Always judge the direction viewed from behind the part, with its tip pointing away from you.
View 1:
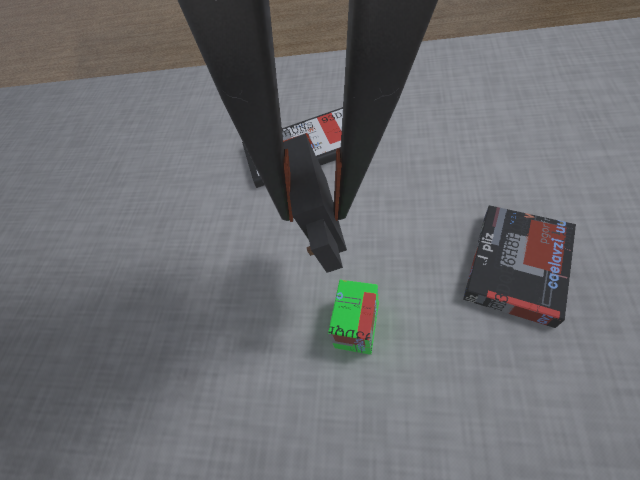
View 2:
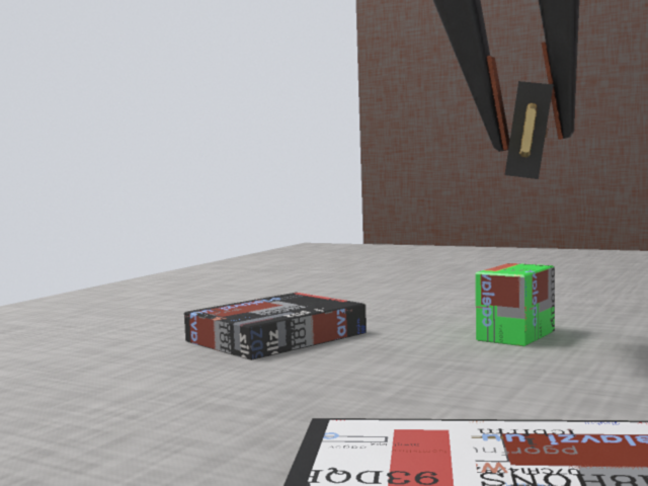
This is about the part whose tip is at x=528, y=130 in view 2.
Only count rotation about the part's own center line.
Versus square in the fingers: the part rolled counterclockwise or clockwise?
Counterclockwise
